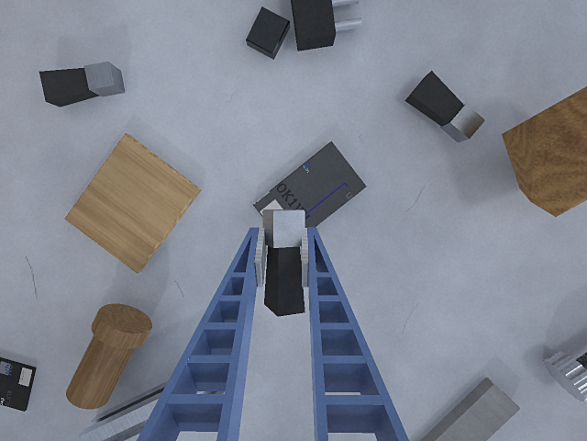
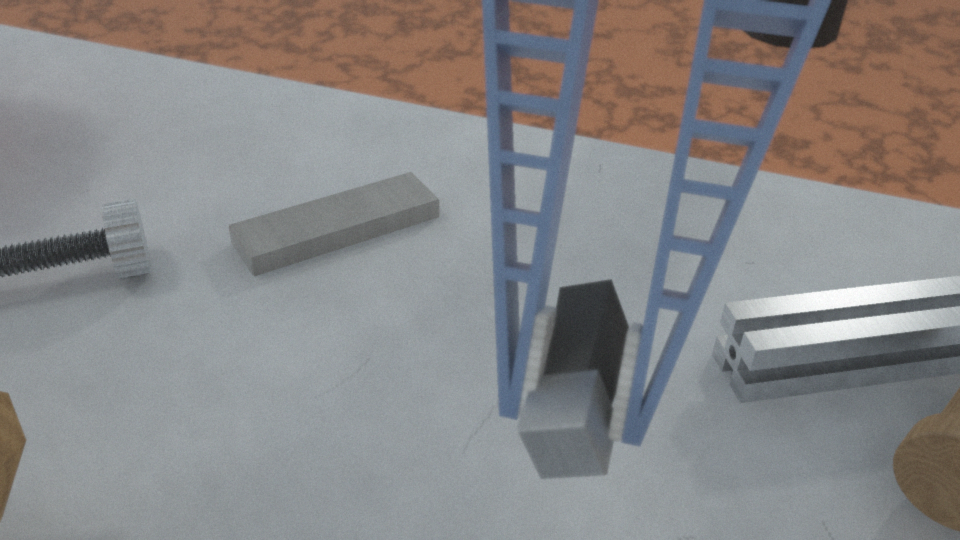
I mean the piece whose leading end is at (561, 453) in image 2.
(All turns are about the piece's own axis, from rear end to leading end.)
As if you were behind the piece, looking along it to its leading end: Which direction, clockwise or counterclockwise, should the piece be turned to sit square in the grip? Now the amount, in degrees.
Counterclockwise, 24°
